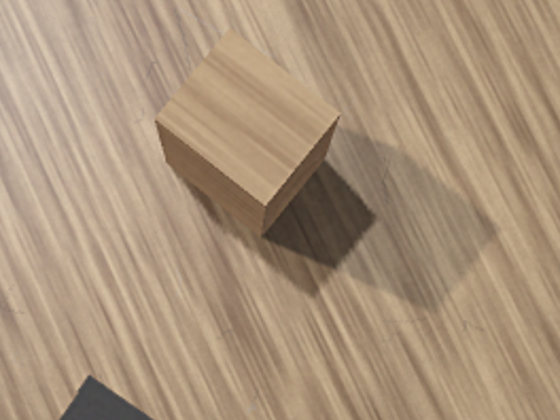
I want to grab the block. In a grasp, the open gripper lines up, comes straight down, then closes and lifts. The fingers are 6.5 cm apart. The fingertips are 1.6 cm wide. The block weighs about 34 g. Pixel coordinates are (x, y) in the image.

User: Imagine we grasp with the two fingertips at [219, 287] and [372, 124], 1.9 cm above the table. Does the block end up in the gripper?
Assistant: Yes
